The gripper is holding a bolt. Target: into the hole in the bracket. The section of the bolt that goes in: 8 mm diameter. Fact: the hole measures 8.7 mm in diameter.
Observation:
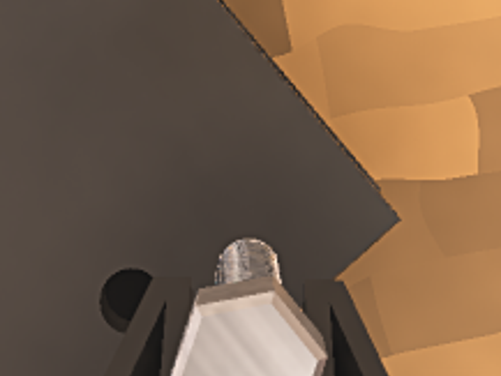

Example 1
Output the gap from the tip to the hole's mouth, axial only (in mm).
15.8
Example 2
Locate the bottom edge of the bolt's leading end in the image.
[248, 303]
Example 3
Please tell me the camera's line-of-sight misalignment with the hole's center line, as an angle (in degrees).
16
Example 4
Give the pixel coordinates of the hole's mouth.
[131, 301]
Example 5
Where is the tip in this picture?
[248, 270]
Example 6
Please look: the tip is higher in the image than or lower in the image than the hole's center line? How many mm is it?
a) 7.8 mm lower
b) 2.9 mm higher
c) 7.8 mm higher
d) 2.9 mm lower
c
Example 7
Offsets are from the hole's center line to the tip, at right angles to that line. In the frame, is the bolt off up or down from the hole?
up
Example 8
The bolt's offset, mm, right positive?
16.1 mm
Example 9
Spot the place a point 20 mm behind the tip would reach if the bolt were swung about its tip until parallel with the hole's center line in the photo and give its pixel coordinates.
[248, 317]
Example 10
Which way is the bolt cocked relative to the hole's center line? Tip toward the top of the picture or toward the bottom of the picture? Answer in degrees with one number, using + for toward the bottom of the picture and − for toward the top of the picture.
1
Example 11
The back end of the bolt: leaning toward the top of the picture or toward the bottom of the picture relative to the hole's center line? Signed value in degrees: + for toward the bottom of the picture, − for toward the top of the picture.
-1
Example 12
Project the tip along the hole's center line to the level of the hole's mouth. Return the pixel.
[248, 242]
